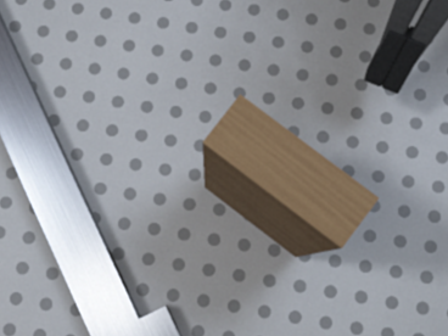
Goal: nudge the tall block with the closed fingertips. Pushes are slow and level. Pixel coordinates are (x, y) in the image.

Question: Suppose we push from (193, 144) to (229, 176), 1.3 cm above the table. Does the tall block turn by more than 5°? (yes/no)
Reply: no
